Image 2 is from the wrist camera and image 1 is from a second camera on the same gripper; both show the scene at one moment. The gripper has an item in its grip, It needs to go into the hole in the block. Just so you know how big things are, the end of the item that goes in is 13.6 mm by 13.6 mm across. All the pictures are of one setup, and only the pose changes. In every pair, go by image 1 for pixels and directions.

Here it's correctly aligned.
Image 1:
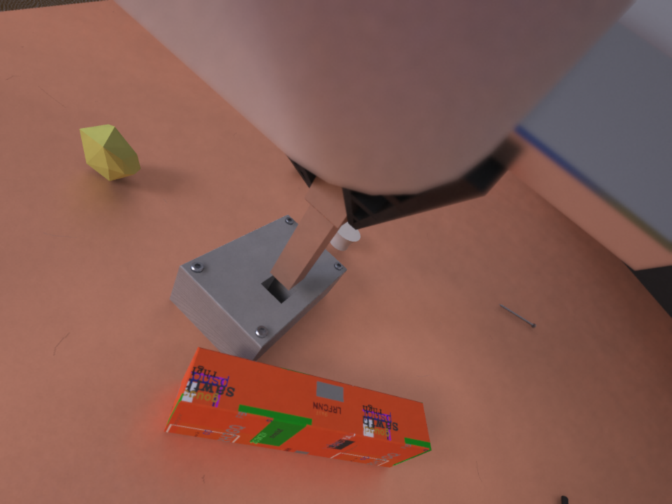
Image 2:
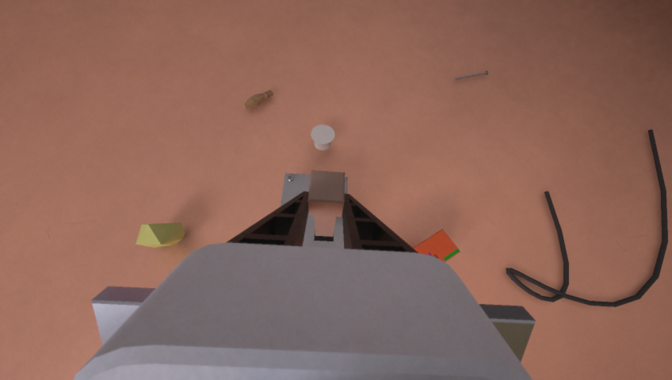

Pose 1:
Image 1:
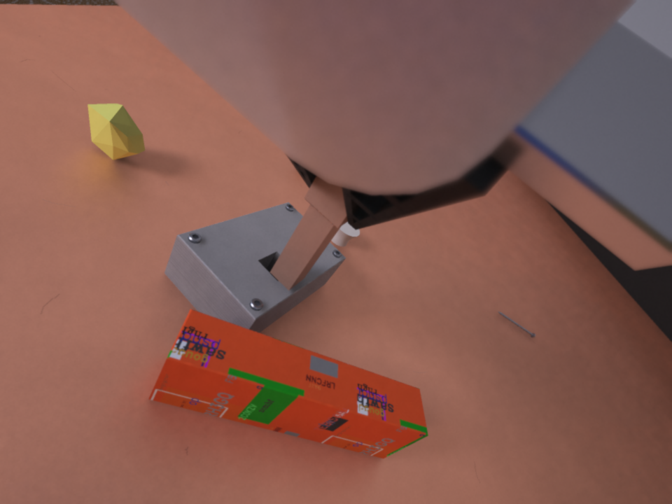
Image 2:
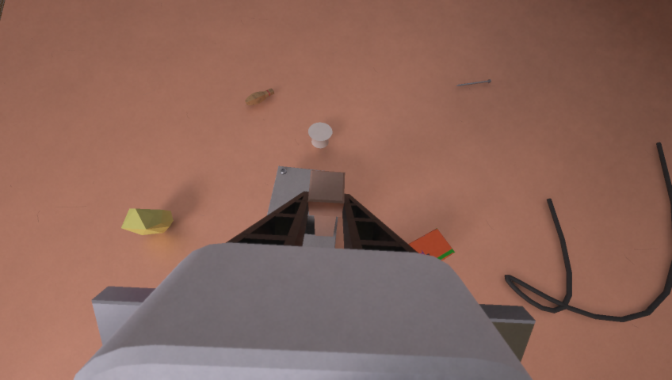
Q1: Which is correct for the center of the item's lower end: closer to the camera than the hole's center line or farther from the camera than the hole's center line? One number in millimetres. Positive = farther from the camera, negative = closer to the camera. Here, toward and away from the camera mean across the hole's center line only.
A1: -4.4
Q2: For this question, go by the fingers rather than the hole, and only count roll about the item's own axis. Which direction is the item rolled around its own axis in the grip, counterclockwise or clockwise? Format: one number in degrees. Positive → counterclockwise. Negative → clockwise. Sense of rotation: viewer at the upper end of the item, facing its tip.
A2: 0
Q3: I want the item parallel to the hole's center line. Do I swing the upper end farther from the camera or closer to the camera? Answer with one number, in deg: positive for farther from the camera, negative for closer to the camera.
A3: 3
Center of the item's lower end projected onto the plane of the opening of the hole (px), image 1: (285, 277)
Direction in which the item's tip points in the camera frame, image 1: [-0.48, 0.64, 0.60]

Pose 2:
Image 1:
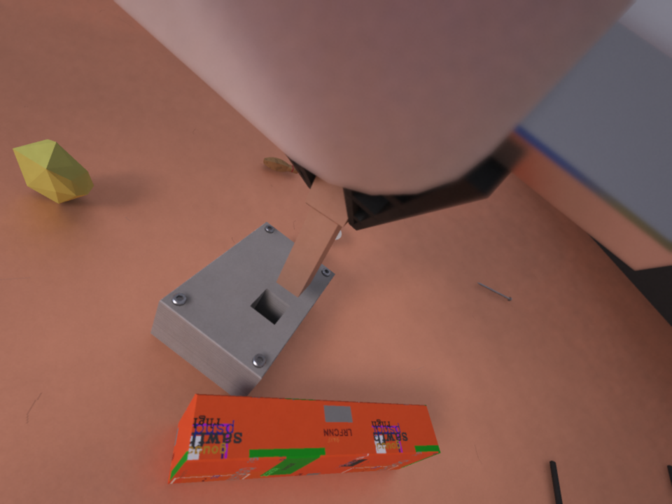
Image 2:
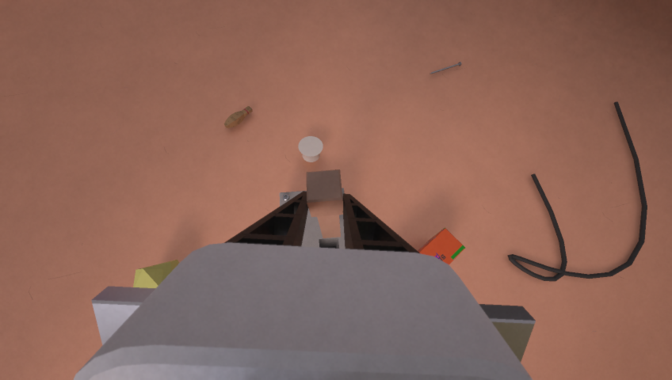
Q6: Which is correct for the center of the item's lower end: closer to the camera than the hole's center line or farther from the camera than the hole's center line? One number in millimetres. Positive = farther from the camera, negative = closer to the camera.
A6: 11.0
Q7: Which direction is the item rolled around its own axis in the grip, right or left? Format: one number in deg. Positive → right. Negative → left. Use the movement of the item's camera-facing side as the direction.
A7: 6
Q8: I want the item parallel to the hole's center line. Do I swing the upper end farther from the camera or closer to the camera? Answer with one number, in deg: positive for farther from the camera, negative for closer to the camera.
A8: -3
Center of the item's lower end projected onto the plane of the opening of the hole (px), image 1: (284, 295)
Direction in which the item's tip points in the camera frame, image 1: [-0.41, 0.71, 0.57]
